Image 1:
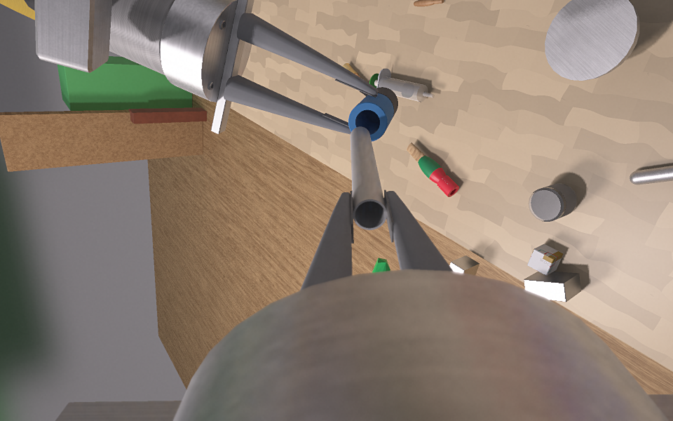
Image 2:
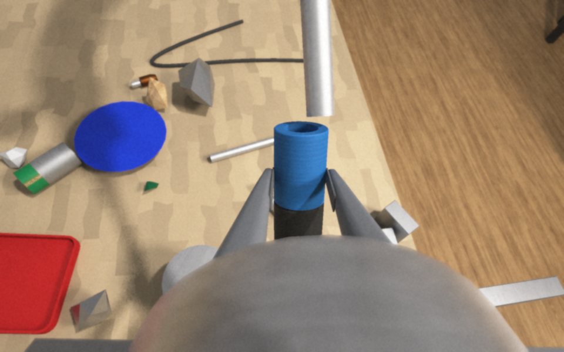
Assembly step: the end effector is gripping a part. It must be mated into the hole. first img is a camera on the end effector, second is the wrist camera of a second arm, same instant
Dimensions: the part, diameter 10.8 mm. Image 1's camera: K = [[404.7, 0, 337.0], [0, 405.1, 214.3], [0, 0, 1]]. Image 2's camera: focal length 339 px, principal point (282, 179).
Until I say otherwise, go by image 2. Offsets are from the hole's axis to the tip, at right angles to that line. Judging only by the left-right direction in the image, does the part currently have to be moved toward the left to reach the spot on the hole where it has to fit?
Yes

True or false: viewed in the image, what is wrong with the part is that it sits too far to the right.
True

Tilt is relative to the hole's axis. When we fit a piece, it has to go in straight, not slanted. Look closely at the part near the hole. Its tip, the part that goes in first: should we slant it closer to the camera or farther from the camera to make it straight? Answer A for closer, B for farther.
B

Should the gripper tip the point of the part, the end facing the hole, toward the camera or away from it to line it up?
Away from it

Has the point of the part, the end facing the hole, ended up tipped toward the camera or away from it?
Toward the camera

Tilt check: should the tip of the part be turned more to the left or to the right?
left

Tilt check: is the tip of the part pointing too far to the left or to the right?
right

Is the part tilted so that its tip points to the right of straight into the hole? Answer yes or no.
yes
